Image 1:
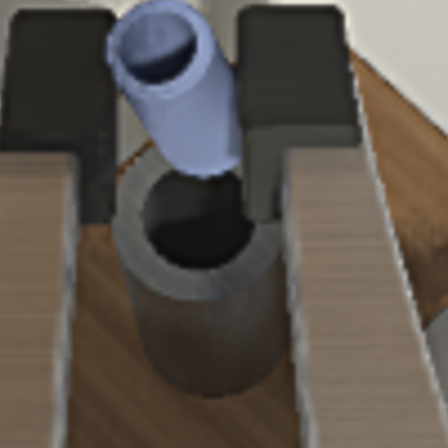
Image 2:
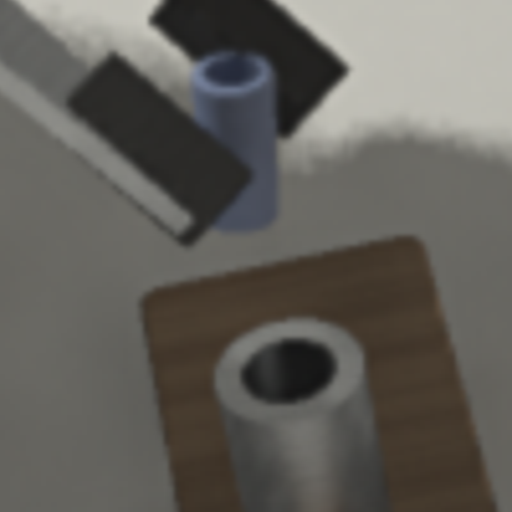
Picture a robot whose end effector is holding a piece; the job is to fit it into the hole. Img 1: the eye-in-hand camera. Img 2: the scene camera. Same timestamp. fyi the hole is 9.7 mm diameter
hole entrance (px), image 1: [199, 215]
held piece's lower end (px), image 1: [206, 128]
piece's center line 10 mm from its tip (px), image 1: [176, 78]
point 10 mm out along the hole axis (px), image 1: [193, 176]
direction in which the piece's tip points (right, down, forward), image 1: [0.22, 0.38, 0.90]
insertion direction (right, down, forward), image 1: [0.05, 0.39, 0.92]
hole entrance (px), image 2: [289, 371]
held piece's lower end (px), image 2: [240, 212]
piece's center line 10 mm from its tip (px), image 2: [235, 124]
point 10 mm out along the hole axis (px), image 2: [274, 298]
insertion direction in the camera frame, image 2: [0.03, 0.75, 0.67]
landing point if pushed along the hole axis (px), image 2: [276, 378]
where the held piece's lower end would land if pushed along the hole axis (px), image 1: [217, 221]
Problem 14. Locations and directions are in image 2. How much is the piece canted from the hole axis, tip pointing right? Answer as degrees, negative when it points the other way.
-7
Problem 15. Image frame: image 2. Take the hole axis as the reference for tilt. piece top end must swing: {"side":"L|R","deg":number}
{"side":"L","deg":7}
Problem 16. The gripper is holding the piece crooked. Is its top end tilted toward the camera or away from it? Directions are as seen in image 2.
away
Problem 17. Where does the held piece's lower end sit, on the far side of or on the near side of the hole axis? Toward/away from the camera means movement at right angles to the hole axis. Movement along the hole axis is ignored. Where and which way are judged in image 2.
near side
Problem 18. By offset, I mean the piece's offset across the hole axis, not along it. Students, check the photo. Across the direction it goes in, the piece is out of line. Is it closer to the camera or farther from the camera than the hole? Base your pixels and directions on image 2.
Closer
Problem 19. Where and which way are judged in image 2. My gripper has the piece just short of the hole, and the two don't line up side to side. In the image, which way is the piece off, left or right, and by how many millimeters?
Left, 1.5 mm
